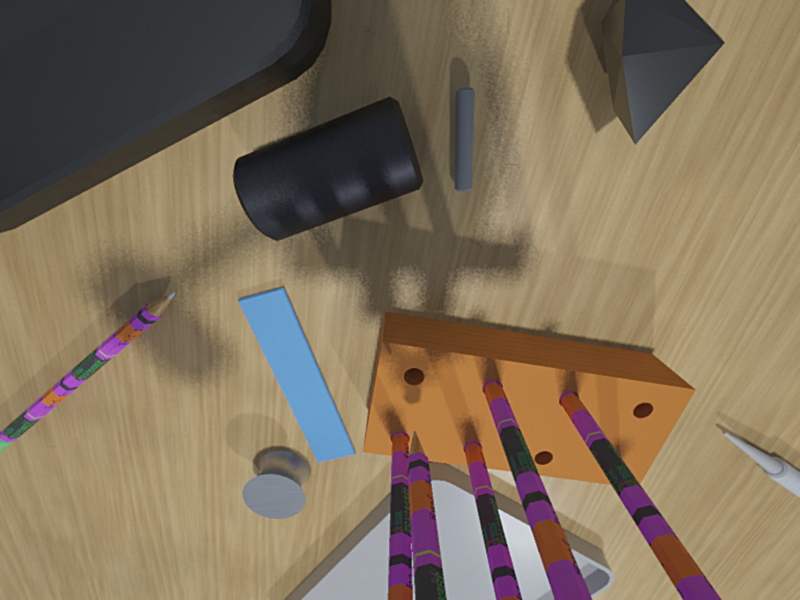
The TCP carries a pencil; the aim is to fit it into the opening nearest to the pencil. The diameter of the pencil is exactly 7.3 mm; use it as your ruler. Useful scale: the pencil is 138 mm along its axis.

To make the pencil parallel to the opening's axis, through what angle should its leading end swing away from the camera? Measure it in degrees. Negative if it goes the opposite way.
-1

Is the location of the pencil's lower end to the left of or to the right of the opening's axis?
Left

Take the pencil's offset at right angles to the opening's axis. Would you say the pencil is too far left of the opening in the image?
Yes

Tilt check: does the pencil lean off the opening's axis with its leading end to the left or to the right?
Left

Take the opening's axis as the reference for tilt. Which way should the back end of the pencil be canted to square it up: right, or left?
It should be canted left.

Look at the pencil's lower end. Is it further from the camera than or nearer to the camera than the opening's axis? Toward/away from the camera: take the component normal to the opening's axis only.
Further

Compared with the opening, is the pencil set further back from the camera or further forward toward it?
Further back

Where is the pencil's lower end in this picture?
(414, 431)

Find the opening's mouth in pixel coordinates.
(414, 376)

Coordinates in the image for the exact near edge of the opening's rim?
(413, 367)

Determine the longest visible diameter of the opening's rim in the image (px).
21

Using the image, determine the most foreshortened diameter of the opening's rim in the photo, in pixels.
17

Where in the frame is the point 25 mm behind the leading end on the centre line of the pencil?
(420, 491)

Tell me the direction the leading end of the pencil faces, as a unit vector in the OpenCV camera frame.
[-0.03, -0.37, 0.93]

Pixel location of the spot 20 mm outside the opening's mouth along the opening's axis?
(416, 412)

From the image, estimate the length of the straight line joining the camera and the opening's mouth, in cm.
14.2 cm

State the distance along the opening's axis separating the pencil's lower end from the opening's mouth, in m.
0.0148

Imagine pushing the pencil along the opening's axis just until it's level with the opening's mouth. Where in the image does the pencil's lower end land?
(413, 404)
